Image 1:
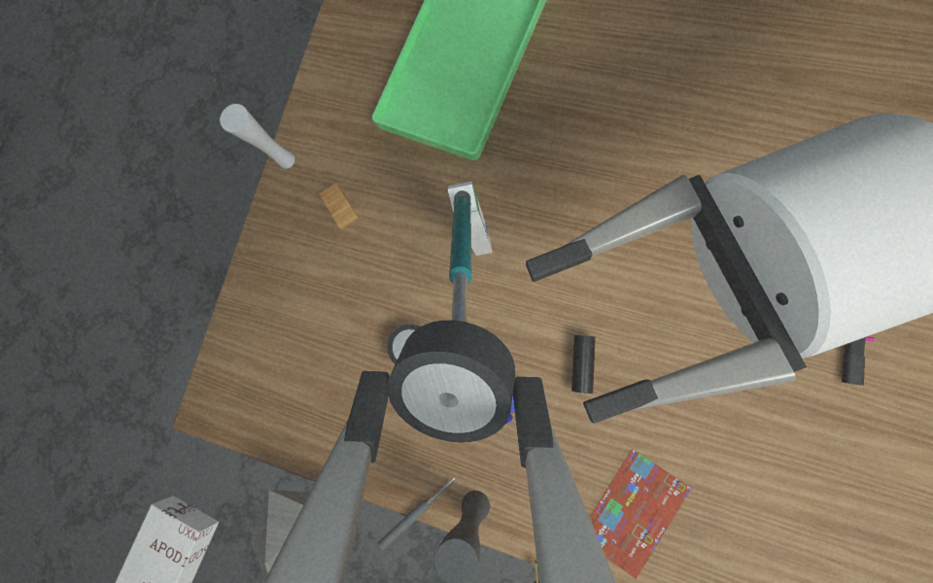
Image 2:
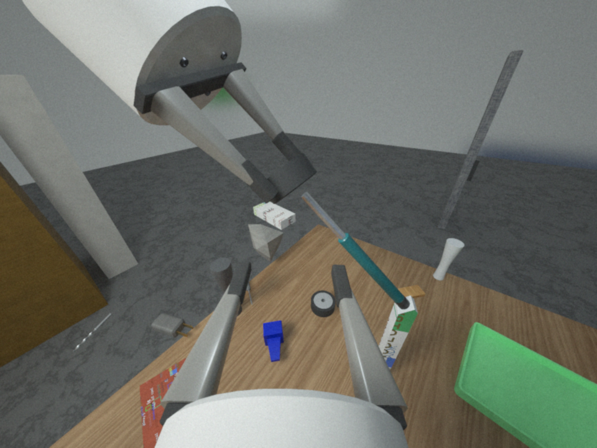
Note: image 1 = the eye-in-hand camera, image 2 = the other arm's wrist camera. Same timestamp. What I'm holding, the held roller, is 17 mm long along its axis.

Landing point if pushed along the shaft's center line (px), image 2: (302, 195)
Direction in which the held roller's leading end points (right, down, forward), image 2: [0.60, 0.79, 0.17]
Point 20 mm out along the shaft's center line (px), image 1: (457, 386)
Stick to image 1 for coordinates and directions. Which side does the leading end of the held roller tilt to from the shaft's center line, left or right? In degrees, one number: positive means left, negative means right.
-10
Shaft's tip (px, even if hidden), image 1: (458, 346)
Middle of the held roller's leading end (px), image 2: (295, 188)
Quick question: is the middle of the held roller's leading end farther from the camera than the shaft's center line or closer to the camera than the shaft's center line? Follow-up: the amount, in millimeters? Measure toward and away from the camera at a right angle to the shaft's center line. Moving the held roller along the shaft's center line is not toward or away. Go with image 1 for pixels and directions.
Farther, 2 mm
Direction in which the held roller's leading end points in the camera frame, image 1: [0.17, -0.53, 0.83]
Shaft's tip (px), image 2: (303, 194)
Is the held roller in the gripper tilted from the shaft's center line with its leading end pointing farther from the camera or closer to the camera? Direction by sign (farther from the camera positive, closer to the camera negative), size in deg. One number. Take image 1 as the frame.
0
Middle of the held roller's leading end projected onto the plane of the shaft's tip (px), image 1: (458, 351)
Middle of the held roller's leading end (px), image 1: (457, 365)
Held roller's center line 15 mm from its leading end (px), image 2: (283, 172)
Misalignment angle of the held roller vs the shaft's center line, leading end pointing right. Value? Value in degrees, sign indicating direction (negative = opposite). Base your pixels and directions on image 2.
-6
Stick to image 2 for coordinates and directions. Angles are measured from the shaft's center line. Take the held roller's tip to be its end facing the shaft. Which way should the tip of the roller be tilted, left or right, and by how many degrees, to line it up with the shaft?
Right, 6 degrees
